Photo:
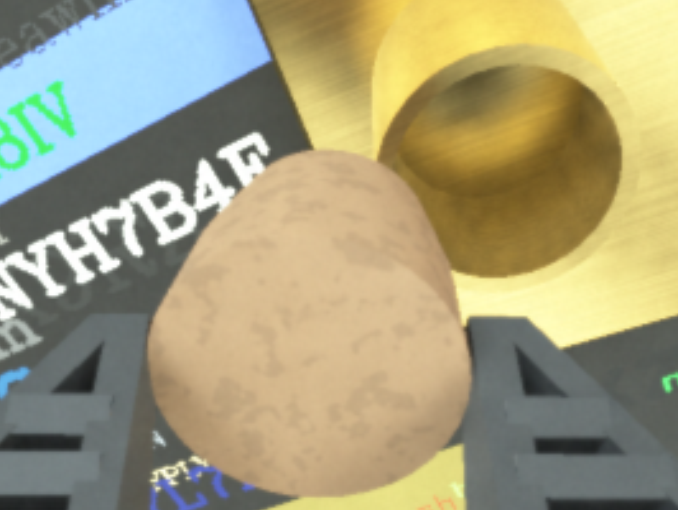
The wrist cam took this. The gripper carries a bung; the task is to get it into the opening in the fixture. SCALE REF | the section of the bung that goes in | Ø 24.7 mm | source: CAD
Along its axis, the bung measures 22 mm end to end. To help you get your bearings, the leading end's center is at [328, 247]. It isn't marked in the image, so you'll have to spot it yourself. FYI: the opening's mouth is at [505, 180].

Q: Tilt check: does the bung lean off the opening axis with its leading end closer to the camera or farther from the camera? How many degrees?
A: farther, 1°

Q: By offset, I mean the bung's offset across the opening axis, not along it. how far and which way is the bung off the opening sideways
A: 19.3 mm left

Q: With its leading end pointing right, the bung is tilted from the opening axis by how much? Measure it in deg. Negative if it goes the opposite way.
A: 3

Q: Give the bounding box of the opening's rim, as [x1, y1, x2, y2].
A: [392, 64, 622, 278]

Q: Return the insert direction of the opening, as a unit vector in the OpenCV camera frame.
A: [0.05, -0.63, 0.77]

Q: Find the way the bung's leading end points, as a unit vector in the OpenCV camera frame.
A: [0.10, -0.63, 0.77]

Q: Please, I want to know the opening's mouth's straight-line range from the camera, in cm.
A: 10.4 cm

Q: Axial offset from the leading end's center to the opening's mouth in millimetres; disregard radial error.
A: 15.5 mm

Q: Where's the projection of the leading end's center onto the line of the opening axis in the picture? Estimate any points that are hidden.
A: [525, 246]

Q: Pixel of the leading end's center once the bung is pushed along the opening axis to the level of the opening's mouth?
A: [332, 181]

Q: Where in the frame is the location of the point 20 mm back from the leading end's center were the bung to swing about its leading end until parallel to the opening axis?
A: [320, 364]
